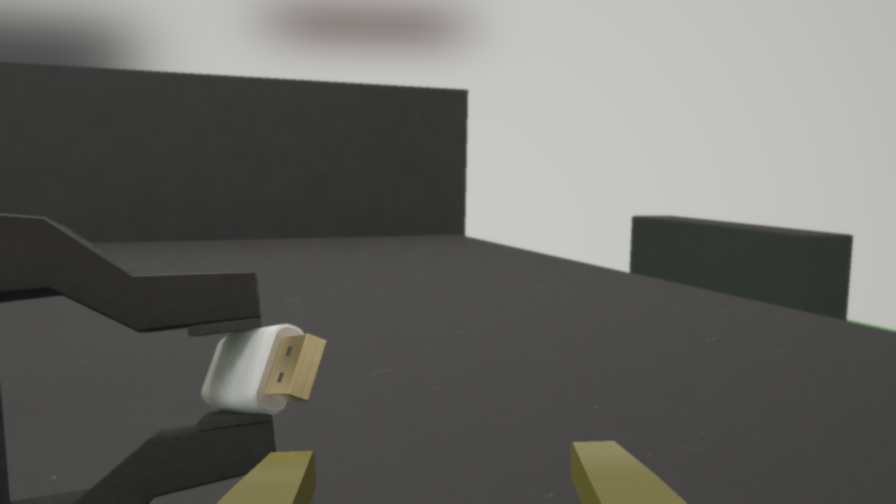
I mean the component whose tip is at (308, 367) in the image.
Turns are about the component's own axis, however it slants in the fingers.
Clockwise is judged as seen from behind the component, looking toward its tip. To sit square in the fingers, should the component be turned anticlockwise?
no

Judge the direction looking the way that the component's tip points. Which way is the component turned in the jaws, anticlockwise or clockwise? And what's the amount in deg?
anticlockwise, 26.4°
